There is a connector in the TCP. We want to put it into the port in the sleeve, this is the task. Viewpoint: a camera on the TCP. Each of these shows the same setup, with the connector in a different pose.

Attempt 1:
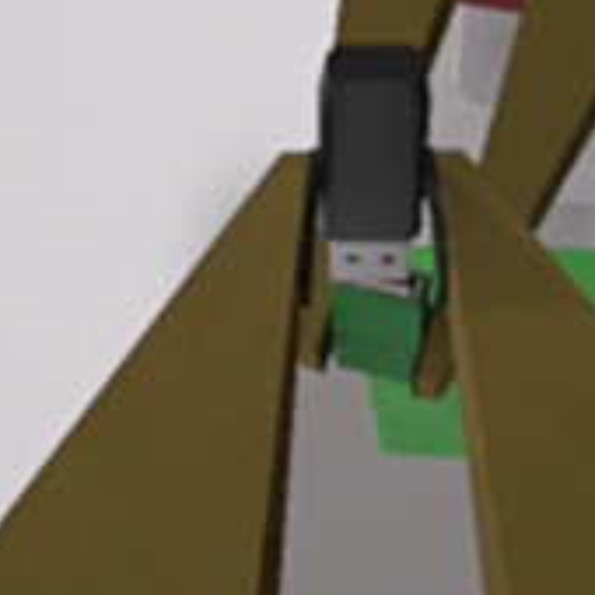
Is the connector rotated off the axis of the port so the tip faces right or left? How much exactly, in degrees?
2° left

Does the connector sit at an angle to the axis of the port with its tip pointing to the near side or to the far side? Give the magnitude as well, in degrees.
4° to the far side
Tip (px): (369, 269)
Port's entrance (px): (381, 277)
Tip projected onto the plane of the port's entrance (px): (370, 306)

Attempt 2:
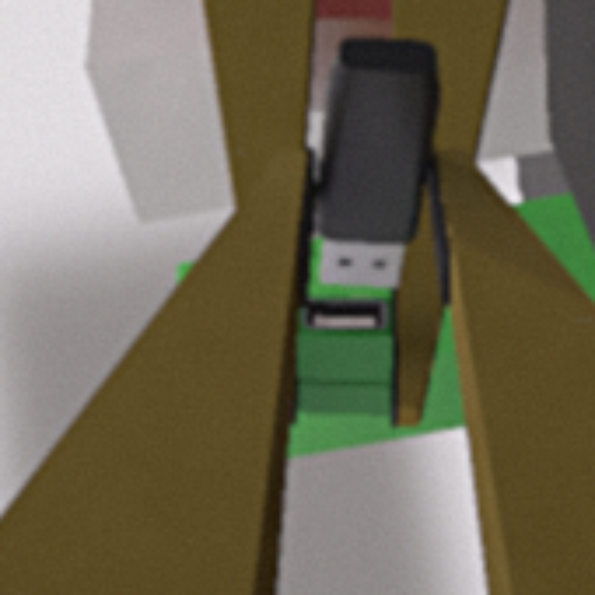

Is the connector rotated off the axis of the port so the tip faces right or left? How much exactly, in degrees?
5° left

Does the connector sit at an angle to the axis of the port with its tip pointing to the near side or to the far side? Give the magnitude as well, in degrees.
0°
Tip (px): (358, 274)
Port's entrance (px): (344, 313)
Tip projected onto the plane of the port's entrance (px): (358, 310)
